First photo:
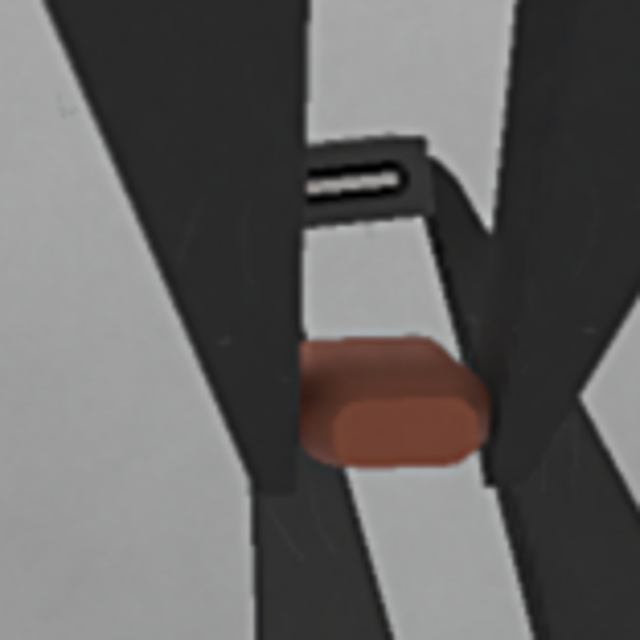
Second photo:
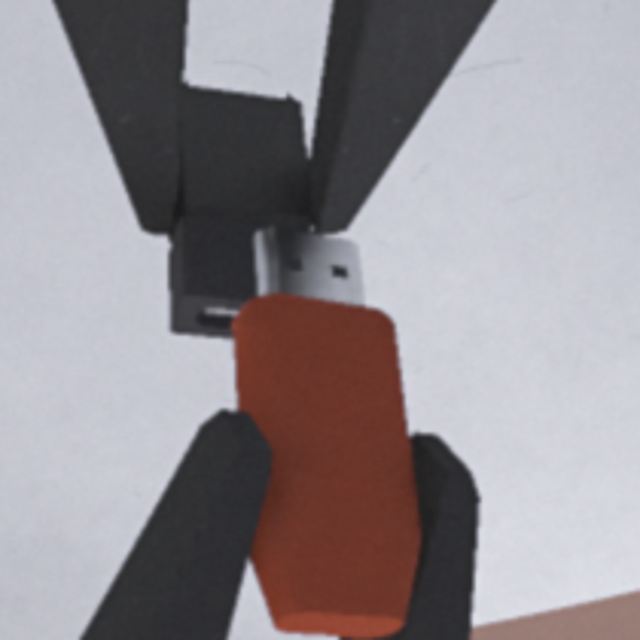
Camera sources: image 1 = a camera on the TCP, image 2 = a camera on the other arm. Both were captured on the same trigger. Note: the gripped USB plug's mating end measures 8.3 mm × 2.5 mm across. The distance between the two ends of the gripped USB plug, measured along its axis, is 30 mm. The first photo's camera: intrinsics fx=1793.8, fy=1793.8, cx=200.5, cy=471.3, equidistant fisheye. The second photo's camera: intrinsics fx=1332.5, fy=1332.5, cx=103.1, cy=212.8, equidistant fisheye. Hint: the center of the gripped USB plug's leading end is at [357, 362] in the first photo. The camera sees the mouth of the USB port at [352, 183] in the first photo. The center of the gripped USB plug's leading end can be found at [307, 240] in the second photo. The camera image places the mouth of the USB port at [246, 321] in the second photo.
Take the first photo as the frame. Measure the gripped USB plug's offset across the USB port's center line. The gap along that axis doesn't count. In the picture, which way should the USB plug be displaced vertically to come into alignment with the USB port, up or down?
Up
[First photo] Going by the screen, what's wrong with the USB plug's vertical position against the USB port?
It's low
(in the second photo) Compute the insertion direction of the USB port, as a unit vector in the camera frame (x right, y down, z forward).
[0.01, -0.80, 0.59]
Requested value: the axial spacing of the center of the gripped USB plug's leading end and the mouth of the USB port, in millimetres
0.9
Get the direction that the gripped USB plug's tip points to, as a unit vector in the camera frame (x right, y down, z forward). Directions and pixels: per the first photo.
[-0.01, -0.20, 0.98]
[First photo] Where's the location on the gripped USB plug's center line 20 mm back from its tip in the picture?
[387, 405]
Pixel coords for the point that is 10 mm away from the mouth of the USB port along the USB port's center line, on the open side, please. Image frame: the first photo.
[365, 188]
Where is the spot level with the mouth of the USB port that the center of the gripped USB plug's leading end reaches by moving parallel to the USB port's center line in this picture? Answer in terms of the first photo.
[356, 361]
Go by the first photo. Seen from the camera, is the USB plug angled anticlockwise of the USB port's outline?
No
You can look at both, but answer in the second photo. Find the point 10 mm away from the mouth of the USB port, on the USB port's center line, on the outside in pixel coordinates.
[251, 428]
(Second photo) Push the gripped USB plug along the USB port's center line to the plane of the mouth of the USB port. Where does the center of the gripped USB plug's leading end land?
[306, 231]
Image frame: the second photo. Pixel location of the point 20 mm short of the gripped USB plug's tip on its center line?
[328, 483]
